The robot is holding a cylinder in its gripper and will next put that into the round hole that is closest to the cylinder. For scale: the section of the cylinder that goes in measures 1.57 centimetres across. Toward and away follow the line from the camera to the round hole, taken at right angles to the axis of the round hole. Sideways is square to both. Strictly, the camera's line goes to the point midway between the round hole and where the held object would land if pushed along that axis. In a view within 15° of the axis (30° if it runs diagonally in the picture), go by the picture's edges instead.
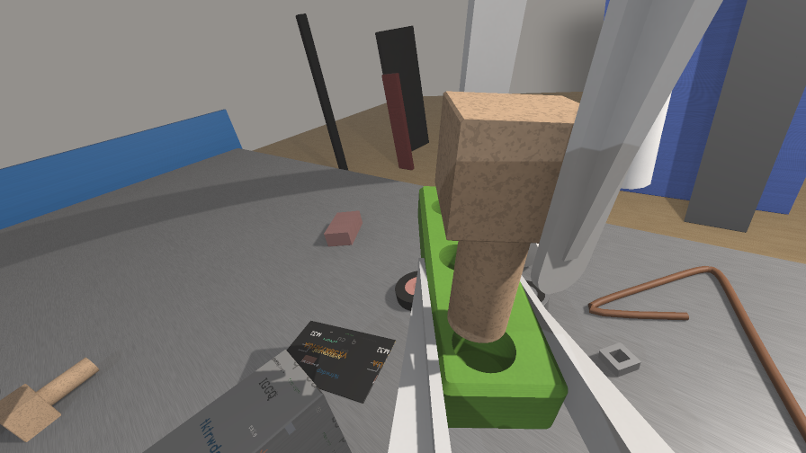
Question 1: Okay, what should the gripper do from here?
Shift the cylinder 3.2 mm to the right and 3.4 mm toward the viewer. Then push it straight in.
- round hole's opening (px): x=483, y=344
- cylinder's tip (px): x=476, y=319
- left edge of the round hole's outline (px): x=452, y=335
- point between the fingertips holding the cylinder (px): x=501, y=242
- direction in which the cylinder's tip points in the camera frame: [-0.04, 0.86, 0.52]
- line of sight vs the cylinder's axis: 45 degrees
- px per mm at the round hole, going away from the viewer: 2.9
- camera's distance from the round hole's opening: 9.6 cm
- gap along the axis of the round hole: 5.0 mm
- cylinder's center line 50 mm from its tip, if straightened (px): x=514, y=134
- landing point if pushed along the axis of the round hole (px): x=473, y=331
